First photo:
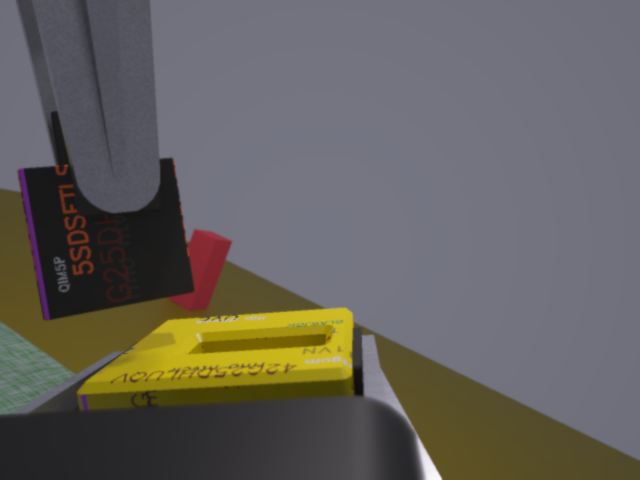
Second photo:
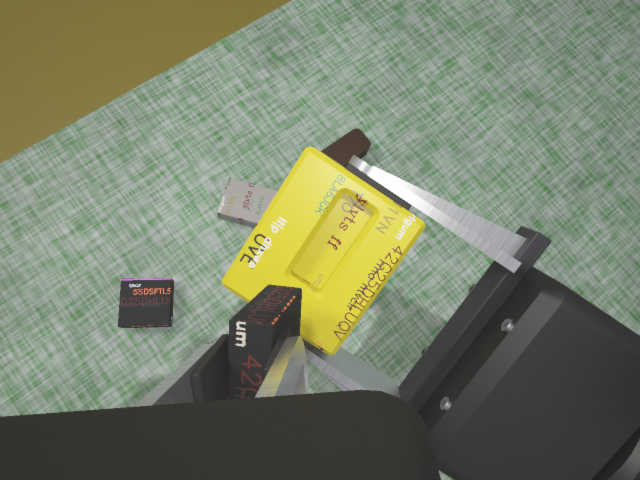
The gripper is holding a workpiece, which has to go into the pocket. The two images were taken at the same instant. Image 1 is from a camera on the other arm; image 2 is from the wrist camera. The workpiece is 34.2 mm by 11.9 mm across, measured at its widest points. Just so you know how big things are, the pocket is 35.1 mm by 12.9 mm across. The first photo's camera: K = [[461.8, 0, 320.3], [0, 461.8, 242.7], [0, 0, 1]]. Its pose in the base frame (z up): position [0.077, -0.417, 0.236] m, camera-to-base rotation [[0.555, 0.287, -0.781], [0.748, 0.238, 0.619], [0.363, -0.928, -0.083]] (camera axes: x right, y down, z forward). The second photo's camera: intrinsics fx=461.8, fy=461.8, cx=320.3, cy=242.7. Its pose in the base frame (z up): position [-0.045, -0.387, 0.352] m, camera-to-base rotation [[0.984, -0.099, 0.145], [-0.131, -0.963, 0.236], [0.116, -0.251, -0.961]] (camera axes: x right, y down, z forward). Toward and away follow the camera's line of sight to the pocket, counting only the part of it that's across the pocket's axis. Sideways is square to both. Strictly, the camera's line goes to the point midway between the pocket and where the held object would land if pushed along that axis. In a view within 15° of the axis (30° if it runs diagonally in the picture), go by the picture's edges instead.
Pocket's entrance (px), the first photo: (256, 338)
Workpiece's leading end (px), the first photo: (123, 303)
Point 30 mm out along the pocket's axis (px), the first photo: (243, 222)
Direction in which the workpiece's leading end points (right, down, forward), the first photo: [0.14, 0.99, 0.05]
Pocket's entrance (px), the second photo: (331, 244)
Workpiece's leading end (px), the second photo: (282, 335)
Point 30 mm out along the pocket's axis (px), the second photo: (324, 262)
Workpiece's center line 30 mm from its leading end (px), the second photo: (254, 375)
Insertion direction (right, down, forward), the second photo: [0.08, -0.16, 0.98]
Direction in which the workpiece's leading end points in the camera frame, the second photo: [0.17, -0.17, 0.97]
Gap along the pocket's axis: 12.4 mm
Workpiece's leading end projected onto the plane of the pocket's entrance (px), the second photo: (288, 322)
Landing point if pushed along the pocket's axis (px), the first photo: (130, 350)
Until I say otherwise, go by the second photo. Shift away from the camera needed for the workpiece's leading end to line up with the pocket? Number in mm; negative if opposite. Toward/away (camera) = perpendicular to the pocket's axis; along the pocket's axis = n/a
-32.4
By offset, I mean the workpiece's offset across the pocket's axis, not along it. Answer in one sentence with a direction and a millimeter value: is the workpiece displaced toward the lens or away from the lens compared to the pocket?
It is displaced 32.4 mm away from the lens.
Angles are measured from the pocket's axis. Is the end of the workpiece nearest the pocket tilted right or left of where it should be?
right
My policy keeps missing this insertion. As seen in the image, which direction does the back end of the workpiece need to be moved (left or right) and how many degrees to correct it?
Right, 5 degrees
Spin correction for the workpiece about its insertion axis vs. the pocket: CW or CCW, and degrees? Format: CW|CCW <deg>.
CW 30
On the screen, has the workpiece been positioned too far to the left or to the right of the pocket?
It has been positioned too far to the left.
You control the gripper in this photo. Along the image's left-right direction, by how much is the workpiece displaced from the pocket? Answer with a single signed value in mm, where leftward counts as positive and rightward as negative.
+3.5 mm
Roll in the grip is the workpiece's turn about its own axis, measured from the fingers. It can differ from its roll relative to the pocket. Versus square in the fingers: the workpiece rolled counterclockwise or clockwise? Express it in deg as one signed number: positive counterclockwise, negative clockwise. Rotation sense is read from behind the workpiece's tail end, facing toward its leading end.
-10
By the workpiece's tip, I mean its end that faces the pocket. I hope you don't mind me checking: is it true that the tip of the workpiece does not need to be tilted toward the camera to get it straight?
Yes
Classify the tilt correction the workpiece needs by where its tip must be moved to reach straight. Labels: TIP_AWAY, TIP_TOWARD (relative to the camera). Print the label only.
TIP_AWAY
